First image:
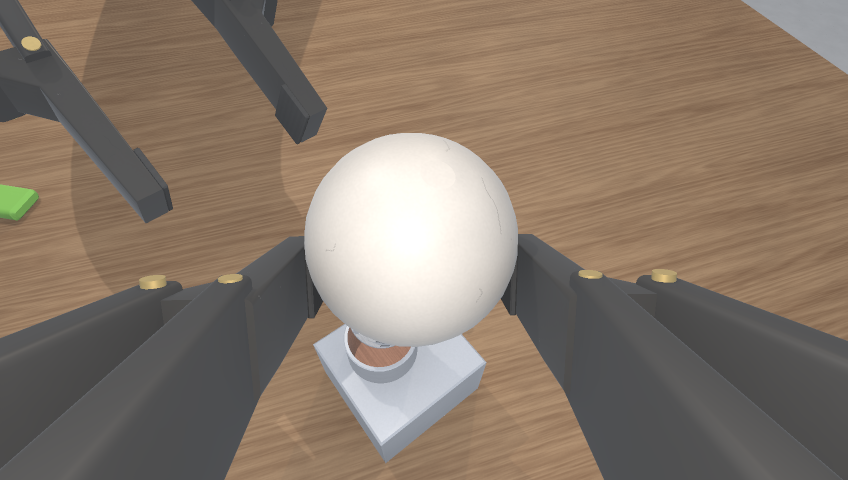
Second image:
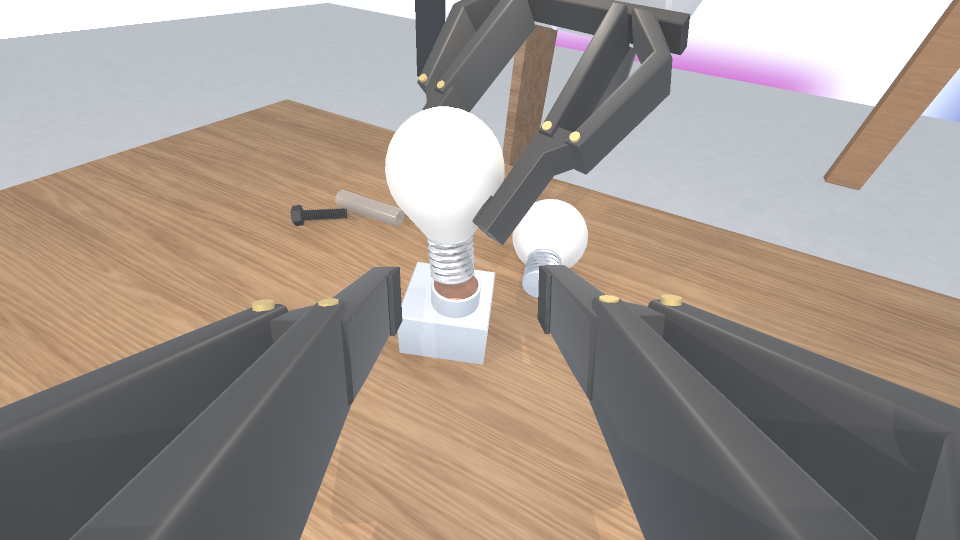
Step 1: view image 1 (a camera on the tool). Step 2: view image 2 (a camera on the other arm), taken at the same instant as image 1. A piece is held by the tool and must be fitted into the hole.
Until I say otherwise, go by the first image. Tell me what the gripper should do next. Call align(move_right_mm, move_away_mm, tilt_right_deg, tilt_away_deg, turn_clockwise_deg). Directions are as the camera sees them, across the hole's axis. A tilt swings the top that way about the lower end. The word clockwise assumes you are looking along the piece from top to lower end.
align(-0.9, -2.7, -11, 7, 0)
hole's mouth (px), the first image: (380, 335)
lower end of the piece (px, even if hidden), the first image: (380, 318)
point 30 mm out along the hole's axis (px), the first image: (375, 299)
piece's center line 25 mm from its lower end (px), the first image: (391, 291)
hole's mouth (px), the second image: (456, 283)
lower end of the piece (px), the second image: (452, 273)
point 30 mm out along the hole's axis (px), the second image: (458, 244)
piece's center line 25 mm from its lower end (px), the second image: (450, 234)
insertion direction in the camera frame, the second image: [-0.08, 0.75, 0.66]
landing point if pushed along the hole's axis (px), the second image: (452, 285)
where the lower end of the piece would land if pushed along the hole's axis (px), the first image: (381, 328)
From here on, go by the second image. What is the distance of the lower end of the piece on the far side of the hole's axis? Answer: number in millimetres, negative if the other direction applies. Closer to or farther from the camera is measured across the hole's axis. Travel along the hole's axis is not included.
-1.7
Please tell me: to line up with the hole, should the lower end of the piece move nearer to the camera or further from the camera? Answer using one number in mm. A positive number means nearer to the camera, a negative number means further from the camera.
-1.7
